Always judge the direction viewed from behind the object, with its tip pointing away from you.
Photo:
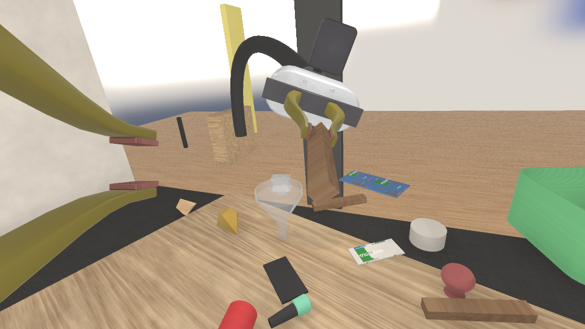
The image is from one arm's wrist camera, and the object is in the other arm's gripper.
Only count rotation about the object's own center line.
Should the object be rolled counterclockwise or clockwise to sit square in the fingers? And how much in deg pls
clockwise, 31°
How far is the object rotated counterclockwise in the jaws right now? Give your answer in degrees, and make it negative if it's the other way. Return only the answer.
31
